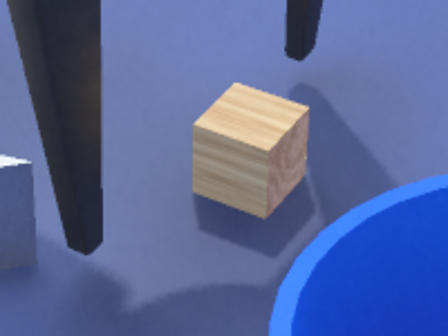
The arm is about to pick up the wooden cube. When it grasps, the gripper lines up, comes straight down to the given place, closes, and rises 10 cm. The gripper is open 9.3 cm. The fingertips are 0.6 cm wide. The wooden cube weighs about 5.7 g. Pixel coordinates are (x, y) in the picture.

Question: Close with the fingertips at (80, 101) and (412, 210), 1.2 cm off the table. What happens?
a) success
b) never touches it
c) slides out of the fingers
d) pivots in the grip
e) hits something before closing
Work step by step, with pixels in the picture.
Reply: Way in: clear.
The fingers overlap it by 1.0 cm from their tips.
Width at the pads: 2.0 cm
Once gripped, the pads press on it head-on.
Weight: about 5.7 g
Center of mass: (250, 149), 0.4 cm horizontally from the middle of where it's gripped
The pads can hold that.
Answer: a
